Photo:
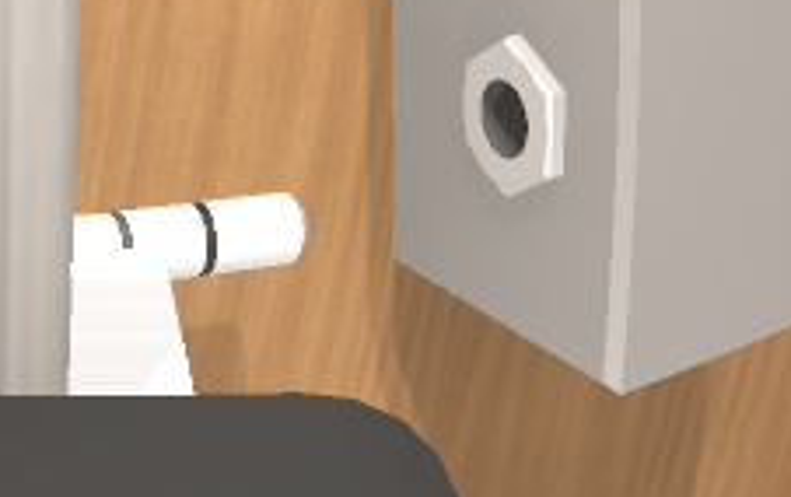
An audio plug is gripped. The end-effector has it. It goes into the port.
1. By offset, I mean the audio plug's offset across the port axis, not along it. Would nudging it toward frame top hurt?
No
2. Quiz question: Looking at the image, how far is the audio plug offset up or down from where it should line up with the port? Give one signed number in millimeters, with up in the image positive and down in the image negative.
-4.6 mm
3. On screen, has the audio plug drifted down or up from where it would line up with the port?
Down
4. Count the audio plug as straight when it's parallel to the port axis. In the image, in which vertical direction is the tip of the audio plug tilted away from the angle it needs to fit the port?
Down
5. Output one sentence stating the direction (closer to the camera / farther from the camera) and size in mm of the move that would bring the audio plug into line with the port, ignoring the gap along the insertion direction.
Move it 12.2 mm closer to the camera.
